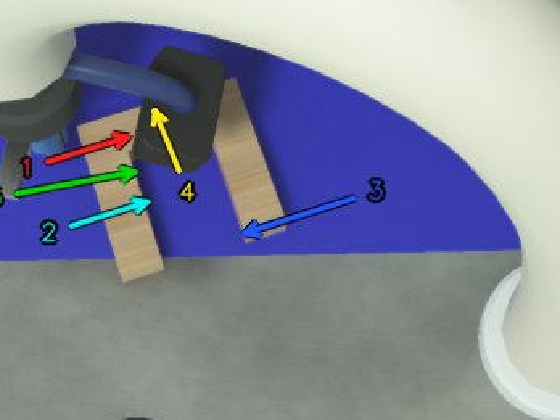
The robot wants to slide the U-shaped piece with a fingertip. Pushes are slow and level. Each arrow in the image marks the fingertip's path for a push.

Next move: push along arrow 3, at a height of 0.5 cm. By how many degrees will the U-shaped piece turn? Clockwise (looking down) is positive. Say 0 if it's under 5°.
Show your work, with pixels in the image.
The push goes from (353, 198) to (245, 233).
In the image, it goes mostly left.
The center of mass is at (176, 166).
The push's line passes below the center of mass.
Pushing left, below the center of mass, turns it clockwise.
Answer: 20
